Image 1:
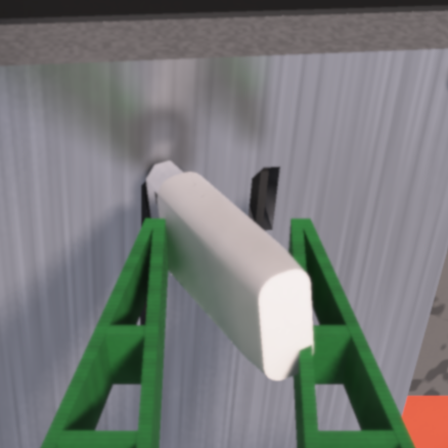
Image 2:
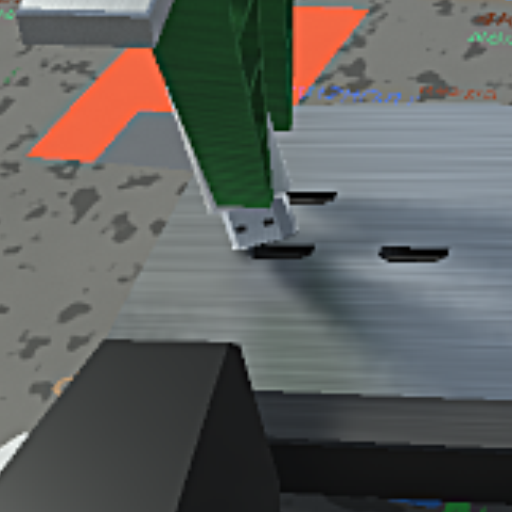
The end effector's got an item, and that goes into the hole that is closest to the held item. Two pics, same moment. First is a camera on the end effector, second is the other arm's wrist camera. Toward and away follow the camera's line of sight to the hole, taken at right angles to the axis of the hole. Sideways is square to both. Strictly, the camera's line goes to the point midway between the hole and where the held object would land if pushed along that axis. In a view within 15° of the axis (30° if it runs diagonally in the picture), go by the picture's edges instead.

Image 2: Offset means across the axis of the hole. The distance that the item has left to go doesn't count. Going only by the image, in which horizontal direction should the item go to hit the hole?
Rightward
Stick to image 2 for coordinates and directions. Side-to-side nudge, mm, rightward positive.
2.4 mm
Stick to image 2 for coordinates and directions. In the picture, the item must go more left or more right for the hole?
More right
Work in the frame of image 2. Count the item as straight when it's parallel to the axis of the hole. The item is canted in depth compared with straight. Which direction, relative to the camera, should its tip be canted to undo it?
Away from the camera
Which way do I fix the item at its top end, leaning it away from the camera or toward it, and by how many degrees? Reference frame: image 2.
Toward the camera, 21°
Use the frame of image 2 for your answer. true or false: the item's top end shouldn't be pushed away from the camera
true
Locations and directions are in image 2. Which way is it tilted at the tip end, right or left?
right
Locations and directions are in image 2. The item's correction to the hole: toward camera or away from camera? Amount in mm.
Toward camera, 1.9 mm.
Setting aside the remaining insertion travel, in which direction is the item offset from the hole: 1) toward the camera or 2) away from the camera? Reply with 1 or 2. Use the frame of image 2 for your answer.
2
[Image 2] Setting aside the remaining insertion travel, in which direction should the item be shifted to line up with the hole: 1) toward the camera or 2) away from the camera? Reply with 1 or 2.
1
